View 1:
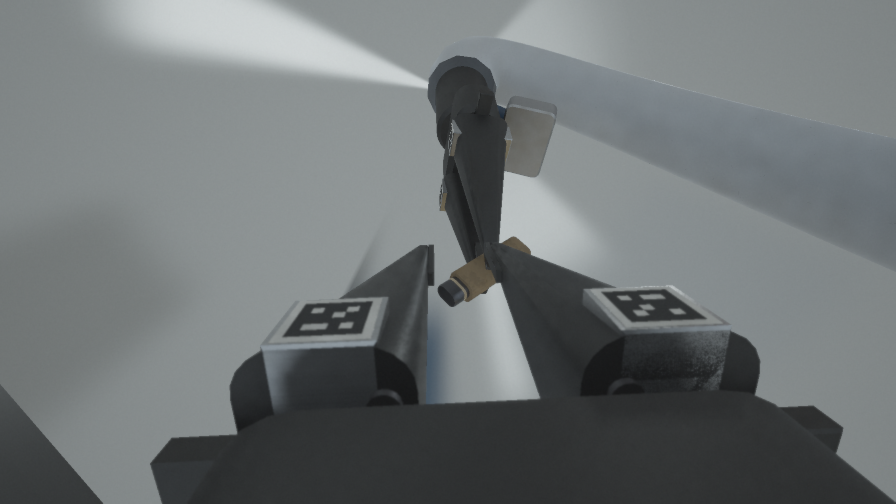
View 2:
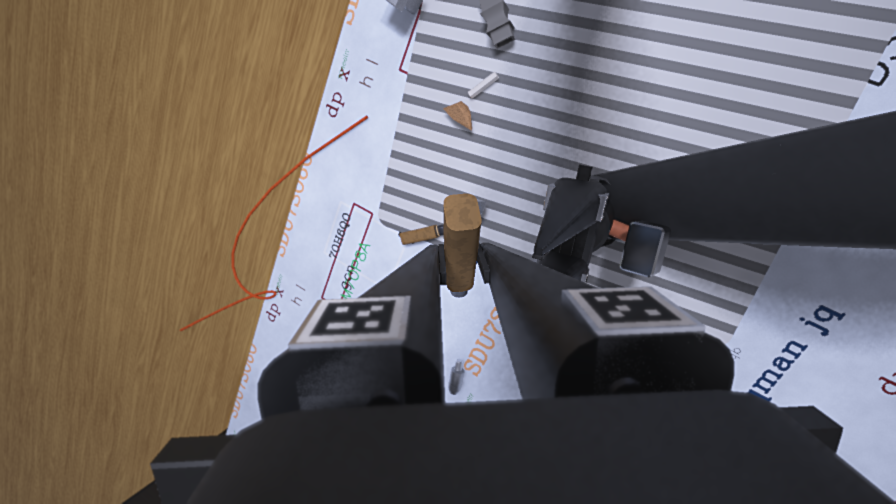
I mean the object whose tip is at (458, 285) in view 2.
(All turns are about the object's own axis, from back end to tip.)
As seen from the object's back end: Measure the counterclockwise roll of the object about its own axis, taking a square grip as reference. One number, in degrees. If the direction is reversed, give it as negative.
5
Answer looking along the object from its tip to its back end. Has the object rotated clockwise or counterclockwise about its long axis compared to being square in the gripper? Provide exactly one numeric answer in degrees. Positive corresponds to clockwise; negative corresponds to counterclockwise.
5
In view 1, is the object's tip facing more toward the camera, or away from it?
Toward
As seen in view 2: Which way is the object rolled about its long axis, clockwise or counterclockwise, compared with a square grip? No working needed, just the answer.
Counterclockwise
